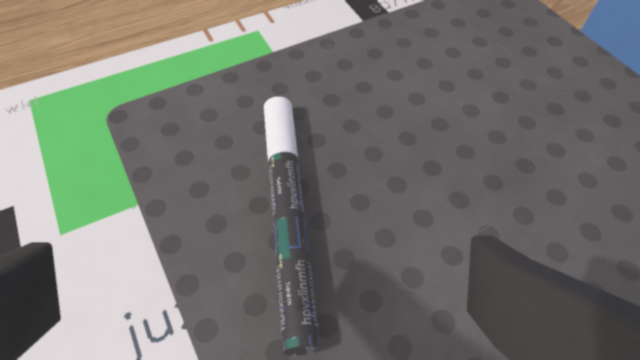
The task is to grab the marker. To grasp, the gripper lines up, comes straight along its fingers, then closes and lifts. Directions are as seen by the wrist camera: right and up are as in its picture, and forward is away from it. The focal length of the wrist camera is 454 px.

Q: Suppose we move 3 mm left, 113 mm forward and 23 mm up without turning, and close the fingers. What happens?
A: It's held firmly, and lifts cleanly.
